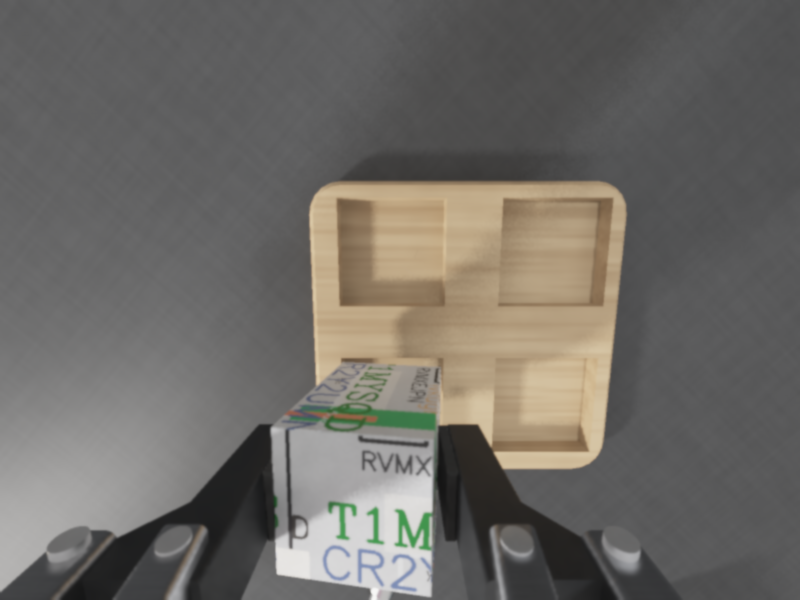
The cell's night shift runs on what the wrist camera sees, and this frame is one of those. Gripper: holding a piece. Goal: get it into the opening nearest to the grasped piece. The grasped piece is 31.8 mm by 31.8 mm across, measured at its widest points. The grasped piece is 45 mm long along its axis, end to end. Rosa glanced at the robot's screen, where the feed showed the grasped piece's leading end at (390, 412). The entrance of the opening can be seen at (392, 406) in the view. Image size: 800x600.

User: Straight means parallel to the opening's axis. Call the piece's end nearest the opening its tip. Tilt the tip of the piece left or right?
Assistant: Left
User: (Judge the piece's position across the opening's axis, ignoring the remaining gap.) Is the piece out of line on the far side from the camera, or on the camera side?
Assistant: On the camera side, 4 mm.
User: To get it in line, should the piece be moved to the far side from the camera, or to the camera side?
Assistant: To the far side from the camera, 4 mm.
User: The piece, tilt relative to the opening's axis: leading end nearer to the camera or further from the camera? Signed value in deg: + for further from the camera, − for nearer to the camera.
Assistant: 3
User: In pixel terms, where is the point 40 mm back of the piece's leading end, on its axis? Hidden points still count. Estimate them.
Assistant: (357, 494)
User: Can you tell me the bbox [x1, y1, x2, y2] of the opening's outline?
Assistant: [340, 357, 443, 452]
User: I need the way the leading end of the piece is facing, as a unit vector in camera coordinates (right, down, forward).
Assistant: [0.15, -0.10, 0.98]
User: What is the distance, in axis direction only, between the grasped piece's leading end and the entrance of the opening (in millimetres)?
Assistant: 13 mm
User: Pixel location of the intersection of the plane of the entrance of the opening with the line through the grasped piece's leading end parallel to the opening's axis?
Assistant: (391, 395)
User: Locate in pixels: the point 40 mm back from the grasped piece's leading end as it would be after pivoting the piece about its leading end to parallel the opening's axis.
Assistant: (385, 505)
